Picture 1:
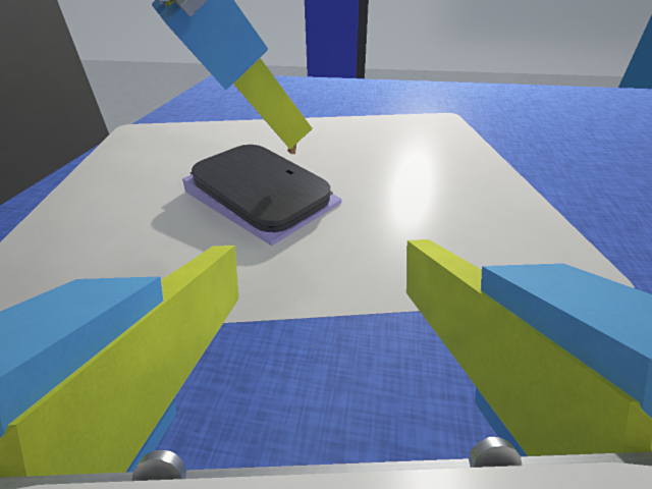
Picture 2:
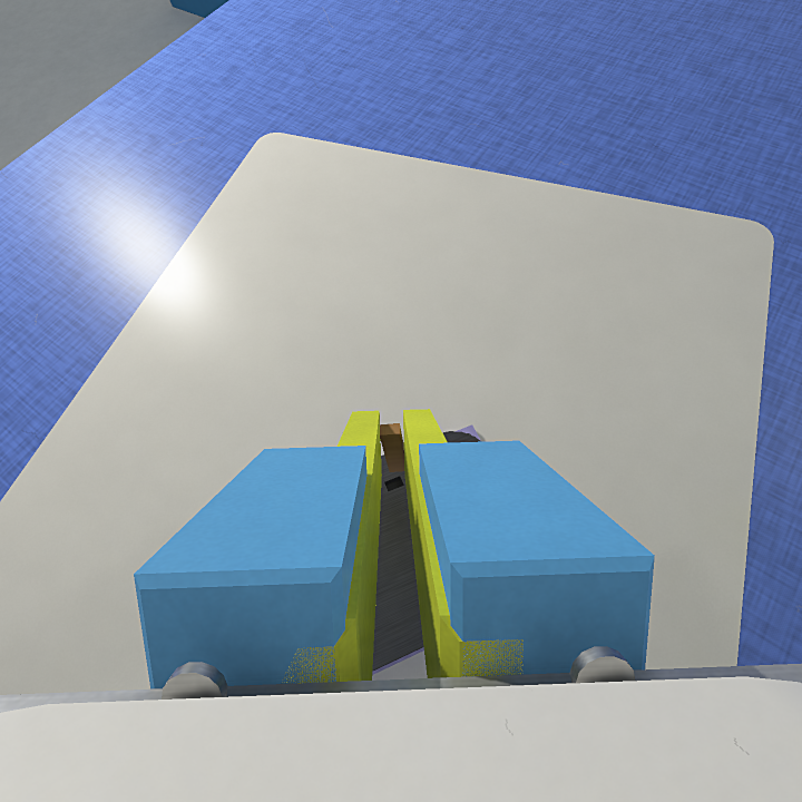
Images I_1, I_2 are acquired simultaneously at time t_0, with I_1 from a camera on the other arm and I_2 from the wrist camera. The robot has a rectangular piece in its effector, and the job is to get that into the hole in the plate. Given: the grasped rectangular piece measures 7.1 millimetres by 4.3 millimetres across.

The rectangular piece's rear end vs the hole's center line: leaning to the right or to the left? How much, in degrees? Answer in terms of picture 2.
6.4 degrees left

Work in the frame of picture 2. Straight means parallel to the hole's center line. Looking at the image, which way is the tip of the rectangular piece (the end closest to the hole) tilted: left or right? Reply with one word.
right

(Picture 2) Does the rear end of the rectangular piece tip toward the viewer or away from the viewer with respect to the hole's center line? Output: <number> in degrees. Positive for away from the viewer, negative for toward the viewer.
9.9

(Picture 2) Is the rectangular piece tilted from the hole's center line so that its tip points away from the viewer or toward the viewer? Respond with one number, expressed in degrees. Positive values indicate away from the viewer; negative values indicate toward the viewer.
-9.9

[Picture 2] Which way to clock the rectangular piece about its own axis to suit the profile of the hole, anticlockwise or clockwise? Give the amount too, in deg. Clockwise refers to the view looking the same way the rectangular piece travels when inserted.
20.6 degrees anticlockwise

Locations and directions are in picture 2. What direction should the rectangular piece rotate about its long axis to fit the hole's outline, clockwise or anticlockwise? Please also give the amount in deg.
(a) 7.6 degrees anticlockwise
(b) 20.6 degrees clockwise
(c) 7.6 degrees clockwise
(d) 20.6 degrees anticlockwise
d

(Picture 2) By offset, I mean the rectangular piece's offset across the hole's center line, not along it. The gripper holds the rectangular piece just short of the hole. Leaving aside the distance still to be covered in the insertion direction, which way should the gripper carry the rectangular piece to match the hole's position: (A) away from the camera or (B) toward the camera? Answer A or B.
B

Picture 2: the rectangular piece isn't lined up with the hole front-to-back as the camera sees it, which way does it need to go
forward, toward the camera

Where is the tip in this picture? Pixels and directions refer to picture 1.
(291, 152)

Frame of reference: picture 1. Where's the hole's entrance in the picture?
(289, 172)

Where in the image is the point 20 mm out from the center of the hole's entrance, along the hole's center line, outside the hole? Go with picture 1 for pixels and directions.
(289, 150)

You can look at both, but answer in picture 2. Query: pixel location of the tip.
(398, 466)

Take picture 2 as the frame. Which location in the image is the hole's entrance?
(394, 483)

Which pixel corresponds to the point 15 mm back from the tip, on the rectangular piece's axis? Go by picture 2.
(393, 446)

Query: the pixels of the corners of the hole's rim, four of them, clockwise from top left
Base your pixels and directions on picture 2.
(384, 482), (400, 475), (404, 485), (388, 491)

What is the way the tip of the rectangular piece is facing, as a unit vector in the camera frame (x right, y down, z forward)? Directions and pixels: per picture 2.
[0.12, 0.57, 0.81]

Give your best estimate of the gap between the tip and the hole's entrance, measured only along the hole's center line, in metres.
0.0190

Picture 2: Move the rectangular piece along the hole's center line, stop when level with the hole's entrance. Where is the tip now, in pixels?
(398, 481)

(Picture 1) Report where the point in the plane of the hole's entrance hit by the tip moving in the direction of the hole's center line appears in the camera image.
(291, 172)
